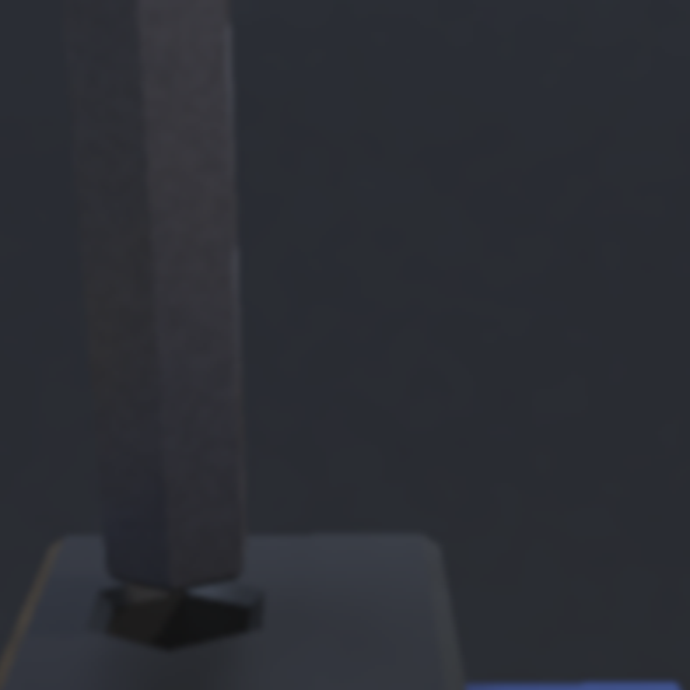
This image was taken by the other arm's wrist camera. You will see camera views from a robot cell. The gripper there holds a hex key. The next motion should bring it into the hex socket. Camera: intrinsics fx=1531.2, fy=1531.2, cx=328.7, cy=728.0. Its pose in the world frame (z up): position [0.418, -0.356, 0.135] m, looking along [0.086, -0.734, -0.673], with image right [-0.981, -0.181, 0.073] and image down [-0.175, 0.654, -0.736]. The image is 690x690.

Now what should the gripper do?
It's lined up and straight, so slide it straight in.
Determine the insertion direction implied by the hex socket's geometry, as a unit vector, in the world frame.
[-0.12, 0.23, -0.97]
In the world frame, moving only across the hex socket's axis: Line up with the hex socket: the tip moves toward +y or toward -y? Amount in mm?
0.0 mm
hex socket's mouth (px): (177, 609)
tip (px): (178, 567)
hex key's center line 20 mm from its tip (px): (156, 161)
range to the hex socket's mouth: 8.1 cm
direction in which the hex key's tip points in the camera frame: [0.00, 0.88, 0.47]
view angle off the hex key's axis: 68°
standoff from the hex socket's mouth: 2.4 mm
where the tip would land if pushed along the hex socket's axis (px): (180, 609)
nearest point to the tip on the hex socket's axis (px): (175, 567)
